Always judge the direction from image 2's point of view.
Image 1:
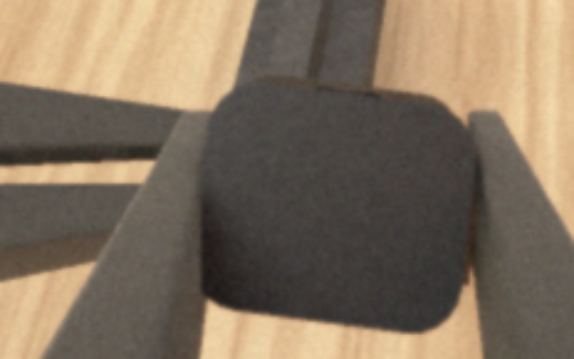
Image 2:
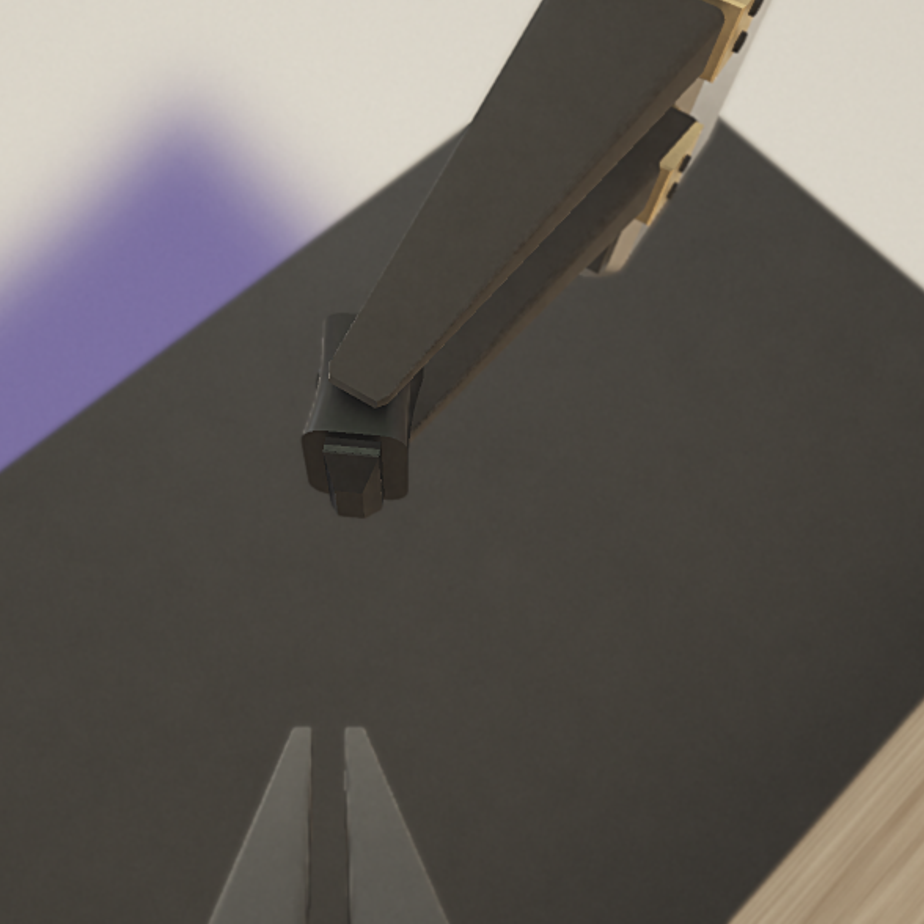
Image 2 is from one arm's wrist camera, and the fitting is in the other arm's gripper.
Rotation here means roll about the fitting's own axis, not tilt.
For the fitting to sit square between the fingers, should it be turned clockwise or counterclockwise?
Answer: Clockwise

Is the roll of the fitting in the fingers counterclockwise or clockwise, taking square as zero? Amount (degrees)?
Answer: Counterclockwise, 7°

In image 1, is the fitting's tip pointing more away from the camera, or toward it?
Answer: Away
